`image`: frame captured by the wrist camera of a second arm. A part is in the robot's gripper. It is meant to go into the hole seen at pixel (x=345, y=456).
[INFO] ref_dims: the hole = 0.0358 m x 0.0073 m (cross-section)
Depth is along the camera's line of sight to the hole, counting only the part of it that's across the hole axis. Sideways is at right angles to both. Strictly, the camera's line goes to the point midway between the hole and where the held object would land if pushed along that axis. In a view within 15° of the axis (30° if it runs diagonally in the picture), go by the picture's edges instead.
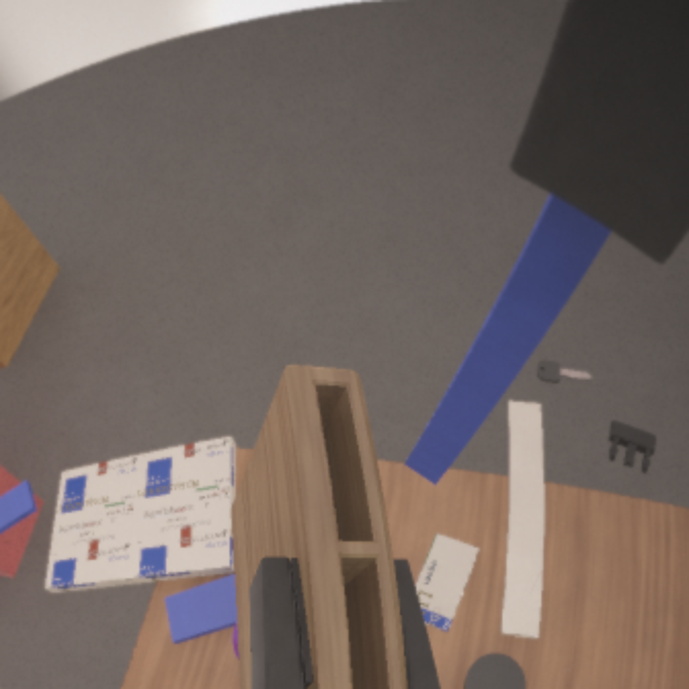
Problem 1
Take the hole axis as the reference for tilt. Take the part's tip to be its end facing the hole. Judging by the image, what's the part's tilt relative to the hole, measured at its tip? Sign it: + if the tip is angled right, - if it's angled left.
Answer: 5°

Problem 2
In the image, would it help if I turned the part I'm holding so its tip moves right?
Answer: No

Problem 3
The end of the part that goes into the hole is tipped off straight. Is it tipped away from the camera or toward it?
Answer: away

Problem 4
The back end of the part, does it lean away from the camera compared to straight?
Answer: No

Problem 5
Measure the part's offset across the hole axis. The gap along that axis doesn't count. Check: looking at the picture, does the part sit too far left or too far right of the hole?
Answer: Too far right

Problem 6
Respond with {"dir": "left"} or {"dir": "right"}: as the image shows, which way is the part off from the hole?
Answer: {"dir": "right"}

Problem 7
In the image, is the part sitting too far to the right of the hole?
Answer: Yes

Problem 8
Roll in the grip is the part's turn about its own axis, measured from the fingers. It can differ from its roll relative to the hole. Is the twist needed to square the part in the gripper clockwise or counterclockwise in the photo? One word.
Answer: counterclockwise

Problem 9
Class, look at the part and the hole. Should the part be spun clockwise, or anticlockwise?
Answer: anticlockwise

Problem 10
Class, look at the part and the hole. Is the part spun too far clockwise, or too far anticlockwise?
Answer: clockwise

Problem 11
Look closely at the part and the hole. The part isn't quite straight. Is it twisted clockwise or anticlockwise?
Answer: clockwise

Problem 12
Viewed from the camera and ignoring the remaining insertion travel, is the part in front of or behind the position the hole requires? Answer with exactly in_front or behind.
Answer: behind
